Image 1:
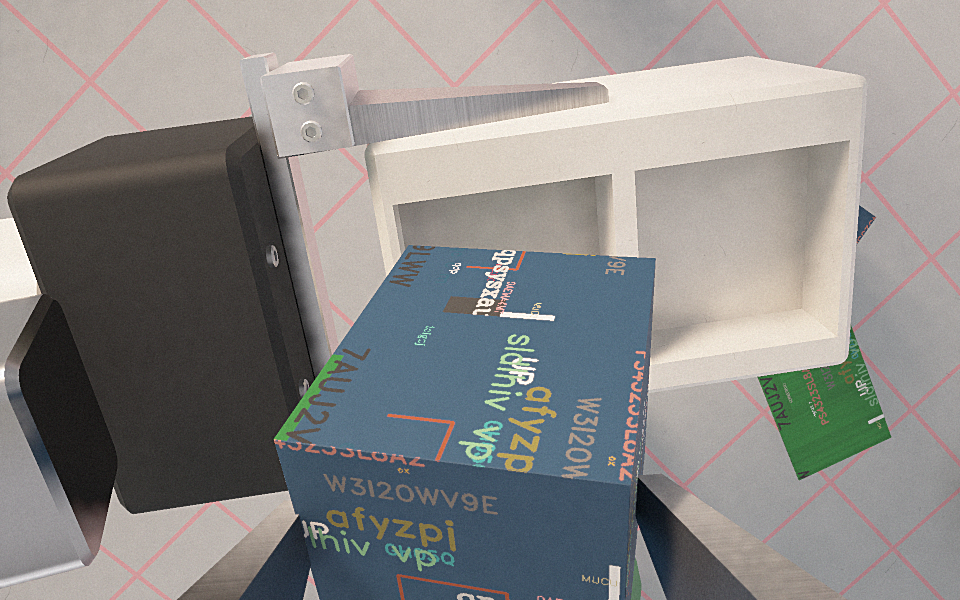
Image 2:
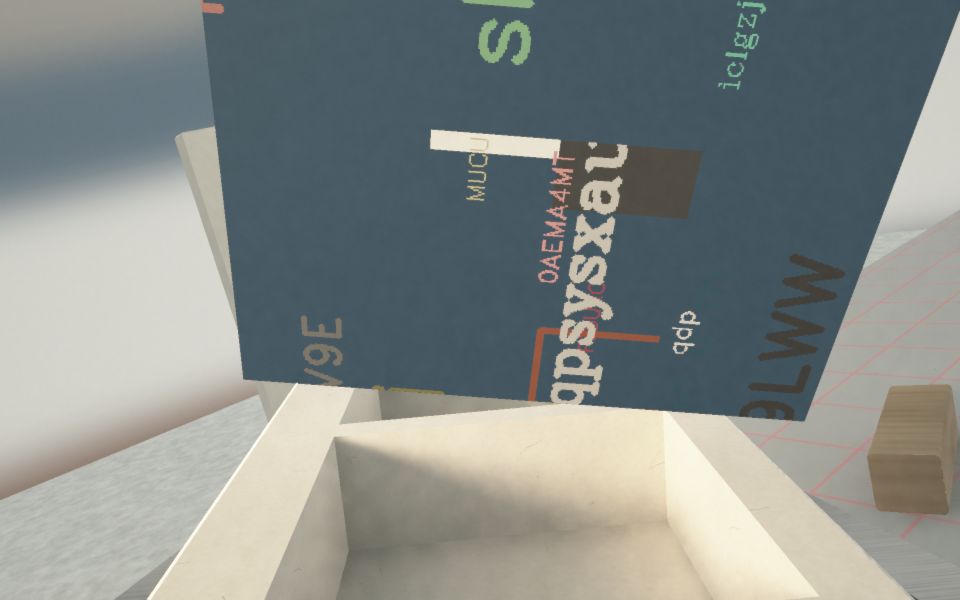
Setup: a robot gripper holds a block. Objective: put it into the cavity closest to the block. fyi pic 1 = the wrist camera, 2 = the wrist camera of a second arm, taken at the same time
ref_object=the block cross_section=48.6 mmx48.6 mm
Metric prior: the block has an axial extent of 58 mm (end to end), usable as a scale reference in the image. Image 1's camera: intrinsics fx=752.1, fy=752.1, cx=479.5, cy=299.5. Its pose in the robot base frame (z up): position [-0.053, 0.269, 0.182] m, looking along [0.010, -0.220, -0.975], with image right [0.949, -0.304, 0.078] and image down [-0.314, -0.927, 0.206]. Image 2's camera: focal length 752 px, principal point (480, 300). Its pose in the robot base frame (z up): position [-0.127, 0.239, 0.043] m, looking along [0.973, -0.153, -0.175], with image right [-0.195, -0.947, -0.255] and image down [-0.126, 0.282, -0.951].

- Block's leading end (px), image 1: (531, 353)
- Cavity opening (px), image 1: (514, 291)
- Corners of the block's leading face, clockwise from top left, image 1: (408, 244), (655, 257), (644, 452), (433, 428)
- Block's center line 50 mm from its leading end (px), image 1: (471, 538)
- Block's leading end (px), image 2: (520, 268)
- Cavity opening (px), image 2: (511, 494)
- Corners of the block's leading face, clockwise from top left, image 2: (346, 173), (687, 200), (804, 422), (243, 380)
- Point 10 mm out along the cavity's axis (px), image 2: (504, 416)
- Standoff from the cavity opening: 27.7 mm
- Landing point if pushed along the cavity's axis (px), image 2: (537, 492)
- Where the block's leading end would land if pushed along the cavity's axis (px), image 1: (515, 303)

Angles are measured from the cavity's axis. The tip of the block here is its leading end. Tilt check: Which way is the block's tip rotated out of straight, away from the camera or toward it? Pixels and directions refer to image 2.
The tip is rotated 20° away from the camera.

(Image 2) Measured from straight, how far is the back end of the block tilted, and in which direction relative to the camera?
20°, toward the camera

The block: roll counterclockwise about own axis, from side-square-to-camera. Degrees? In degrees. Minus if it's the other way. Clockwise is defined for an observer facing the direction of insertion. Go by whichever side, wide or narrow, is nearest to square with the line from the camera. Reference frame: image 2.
4

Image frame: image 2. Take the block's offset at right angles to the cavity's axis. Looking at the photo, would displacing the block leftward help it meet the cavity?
Yes

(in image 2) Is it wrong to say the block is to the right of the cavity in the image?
No

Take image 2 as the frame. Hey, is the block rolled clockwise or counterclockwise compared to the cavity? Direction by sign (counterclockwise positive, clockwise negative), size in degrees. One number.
-4

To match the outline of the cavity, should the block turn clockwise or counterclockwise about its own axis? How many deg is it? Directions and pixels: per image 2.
Counterclockwise, 4°

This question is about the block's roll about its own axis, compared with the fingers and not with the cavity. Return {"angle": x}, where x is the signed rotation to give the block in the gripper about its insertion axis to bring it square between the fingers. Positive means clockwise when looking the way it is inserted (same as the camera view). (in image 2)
{"angle": 2}

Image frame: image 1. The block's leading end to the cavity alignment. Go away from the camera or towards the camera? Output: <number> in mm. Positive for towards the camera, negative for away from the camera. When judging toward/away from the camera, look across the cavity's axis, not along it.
3.1

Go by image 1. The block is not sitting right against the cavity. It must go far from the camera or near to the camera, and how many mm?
Near to the camera, by 3.1 mm.

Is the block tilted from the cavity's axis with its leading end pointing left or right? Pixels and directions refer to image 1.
Right

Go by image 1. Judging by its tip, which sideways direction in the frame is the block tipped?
Right
